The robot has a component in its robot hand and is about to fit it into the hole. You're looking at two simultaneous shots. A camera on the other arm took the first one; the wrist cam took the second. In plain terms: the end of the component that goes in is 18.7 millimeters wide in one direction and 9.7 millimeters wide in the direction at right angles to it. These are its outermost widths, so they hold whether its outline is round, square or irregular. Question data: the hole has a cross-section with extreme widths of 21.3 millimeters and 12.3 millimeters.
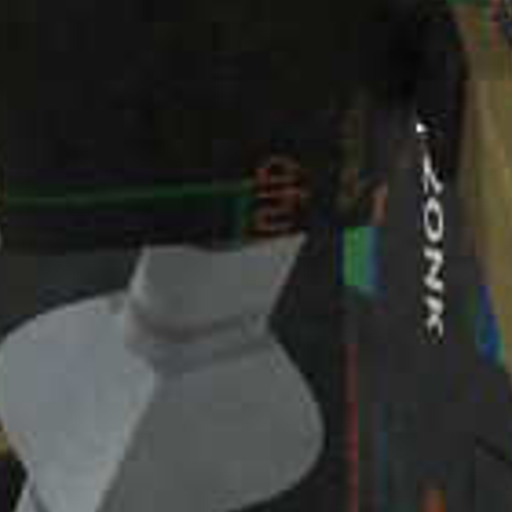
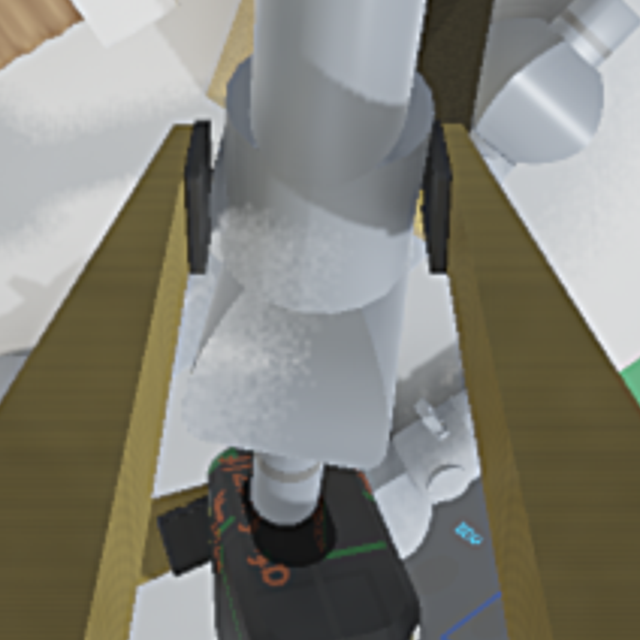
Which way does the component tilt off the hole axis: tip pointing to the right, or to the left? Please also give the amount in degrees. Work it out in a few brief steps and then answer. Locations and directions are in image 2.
Tip at [289, 471]
50 mm back along its center line: [314, 239]
If it were straight, that would be at [284, 178]
The difference has a component of 27.9 px to the right
At about 7.82 px/mm, that's 27.9 / 7.82 = 3.6 mm
Its tail end leans asin(3.6 / 50) = 4° that way, so its tip points to the left
=> Left, 4°

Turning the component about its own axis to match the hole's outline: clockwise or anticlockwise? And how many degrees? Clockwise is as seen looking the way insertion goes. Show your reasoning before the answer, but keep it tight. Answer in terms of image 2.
Across its tip, its midline runs from [259, 466] to [319, 476]
Matched to the hole, that would run from [259, 476] to [318, 466]
So it's rolled about 23° clockwise
=> Anticlockwise, 23°

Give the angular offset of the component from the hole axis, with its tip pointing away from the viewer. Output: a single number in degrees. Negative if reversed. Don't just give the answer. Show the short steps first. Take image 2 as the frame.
If it were straight, the component would be seen about 48° from end-on
It's seen about 34° from end-on
Its tail end leans 48 - 34 = 14° toward the viewer, so its tip points away from the viewer
=> 14

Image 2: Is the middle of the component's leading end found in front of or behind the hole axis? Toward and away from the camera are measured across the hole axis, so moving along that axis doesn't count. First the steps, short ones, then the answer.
Image 2: tip at [289, 471], hole at [287, 513]
Image 1: tip at [236, 215], hole at [211, 187]
Let g be the gap along the axis, d the offset away from image 2's camera, and s the offset to the right in image 2
s ≈ 0.3 mm
In image 2 it looks 6.0 mm out along the axis: 0.72 g + 0.69 d = 6.0
In image 1 it looks 2.8 mm out along the axis: 0.73 g - 0.27 d - 0.62 s = 2.8
Solving: g = 5.3 mm, d = 3.2 mm
=> Behind

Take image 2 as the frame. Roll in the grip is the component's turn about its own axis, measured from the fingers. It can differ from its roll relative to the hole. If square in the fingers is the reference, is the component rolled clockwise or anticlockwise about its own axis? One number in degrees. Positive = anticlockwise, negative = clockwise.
-9
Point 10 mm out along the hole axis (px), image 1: [209, 254]
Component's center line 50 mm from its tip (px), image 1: [120, 494]
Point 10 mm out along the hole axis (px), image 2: [286, 461]
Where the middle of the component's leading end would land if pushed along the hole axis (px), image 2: [289, 498]
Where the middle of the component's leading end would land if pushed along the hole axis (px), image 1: [238, 179]

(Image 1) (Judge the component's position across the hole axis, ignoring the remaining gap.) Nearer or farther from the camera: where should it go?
nearer

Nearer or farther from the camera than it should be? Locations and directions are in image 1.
farther

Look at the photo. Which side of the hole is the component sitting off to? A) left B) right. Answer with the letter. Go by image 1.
B

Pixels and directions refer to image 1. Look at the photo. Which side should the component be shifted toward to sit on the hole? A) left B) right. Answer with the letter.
A
